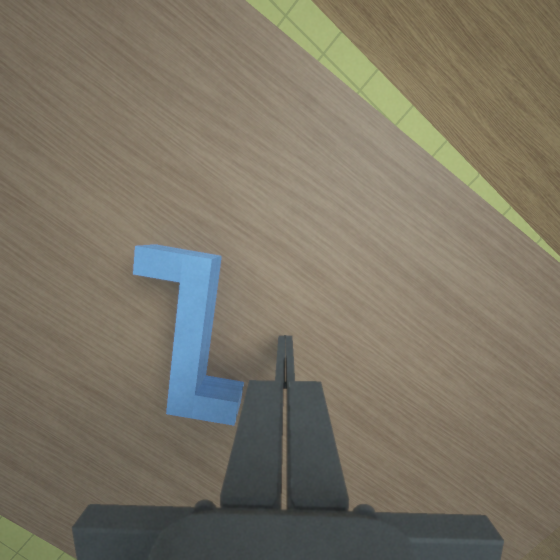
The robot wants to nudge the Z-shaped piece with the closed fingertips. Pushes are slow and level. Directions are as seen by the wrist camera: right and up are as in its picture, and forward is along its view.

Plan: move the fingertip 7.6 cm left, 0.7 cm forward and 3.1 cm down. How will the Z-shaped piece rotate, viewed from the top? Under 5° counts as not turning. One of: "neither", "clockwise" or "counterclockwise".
clockwise

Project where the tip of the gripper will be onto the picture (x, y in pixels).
[172, 391]
